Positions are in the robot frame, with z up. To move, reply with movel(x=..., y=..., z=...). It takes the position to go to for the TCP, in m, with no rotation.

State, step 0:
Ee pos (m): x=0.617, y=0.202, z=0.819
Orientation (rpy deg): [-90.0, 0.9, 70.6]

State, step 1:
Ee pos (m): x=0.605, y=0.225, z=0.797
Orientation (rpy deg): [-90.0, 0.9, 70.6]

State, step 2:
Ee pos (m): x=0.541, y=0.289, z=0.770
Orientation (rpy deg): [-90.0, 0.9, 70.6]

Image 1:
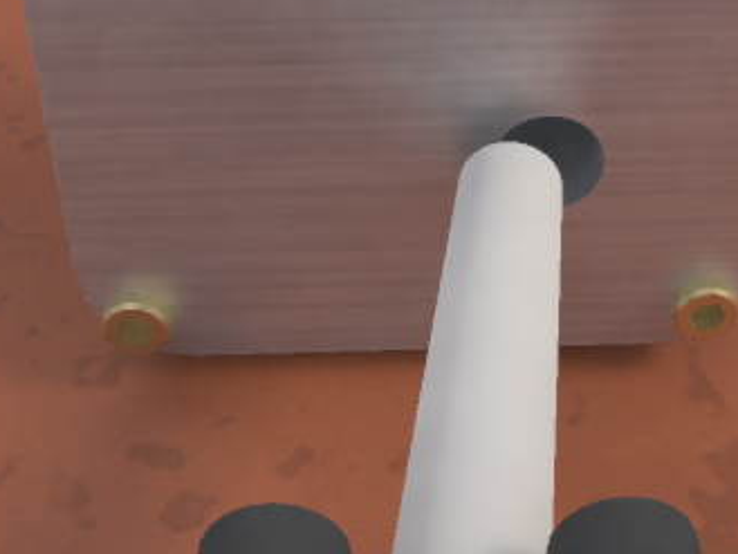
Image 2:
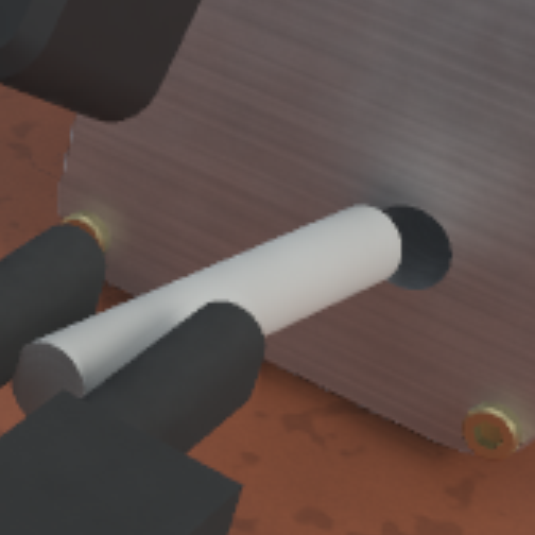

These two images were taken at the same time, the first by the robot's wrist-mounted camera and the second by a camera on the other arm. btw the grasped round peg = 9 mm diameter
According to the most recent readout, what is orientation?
[-90.0, 0.9, 70.6]

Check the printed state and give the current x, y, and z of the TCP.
x=0.541, y=0.289, z=0.770
